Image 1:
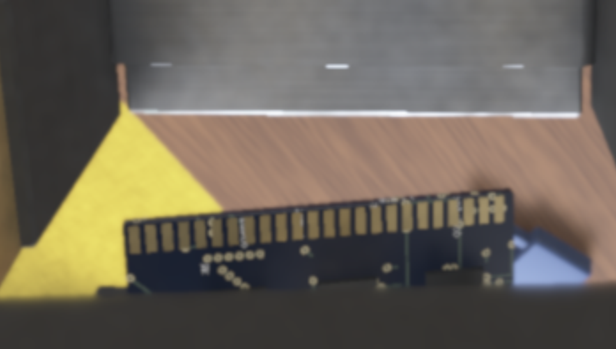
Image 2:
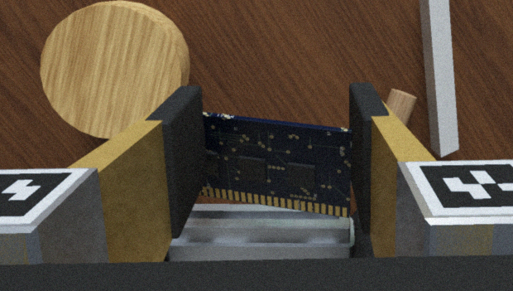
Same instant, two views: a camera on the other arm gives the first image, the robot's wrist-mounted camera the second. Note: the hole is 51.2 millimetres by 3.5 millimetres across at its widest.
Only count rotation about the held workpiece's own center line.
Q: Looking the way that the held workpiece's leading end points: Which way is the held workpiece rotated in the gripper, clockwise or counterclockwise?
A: clockwise
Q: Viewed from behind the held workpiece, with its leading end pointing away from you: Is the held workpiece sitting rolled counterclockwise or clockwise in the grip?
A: clockwise
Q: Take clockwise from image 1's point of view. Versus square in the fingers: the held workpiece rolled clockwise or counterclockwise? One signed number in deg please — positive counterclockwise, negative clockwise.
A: +14
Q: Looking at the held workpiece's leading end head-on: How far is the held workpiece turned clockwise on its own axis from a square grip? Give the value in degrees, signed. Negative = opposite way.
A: -14
